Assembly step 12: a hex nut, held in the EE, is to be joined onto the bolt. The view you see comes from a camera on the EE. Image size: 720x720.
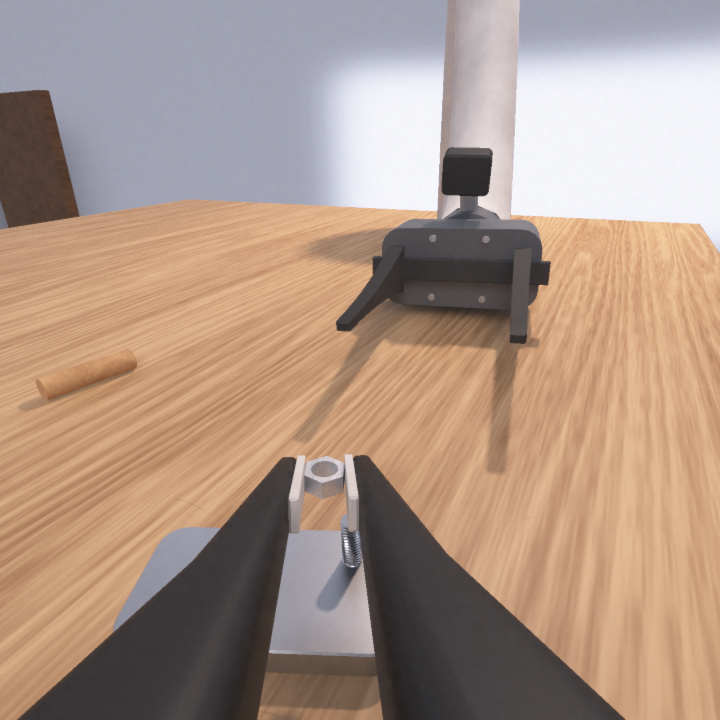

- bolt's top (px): [351, 519]
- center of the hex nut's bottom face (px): [325, 485]
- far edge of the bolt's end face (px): [350, 512]
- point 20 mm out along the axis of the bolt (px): [349, 459]
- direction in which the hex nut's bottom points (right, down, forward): [-0.01, 0.92, 0.40]
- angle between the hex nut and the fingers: 73 degrees
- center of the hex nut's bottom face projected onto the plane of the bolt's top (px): [328, 535]
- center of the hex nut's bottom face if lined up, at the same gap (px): [349, 471]
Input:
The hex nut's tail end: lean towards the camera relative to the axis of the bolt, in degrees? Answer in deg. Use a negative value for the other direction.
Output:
-1
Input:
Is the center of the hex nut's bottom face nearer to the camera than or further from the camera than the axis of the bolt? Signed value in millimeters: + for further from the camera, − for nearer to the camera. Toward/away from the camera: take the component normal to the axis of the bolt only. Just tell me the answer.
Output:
-5.3
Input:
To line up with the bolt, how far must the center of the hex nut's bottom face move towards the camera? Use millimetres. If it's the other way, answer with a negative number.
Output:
-5.3
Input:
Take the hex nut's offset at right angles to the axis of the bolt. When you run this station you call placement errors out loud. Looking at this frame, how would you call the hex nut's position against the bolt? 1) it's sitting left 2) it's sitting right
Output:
1
